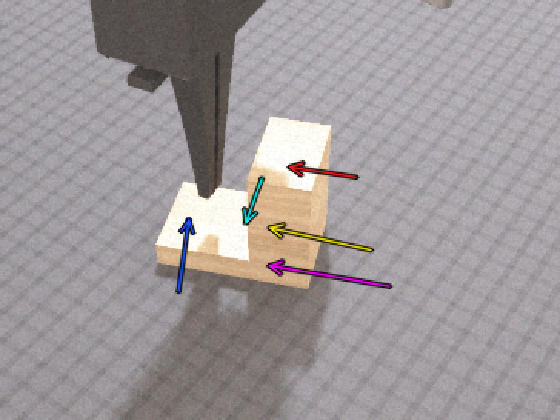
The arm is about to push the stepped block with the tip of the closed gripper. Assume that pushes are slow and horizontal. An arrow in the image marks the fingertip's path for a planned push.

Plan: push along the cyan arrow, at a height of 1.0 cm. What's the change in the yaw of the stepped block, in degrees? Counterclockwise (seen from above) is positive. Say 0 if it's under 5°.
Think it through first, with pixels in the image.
The push goes from (261, 178) to (245, 222).
In the image, it goes mostly down.
The center of mass is at (270, 209). Projected to the push's height, it's at (270, 234).
The push's line passes left of the center of mass.
Pushing down, left of the center of mass, turns it counterclockwise.
Answer: 25
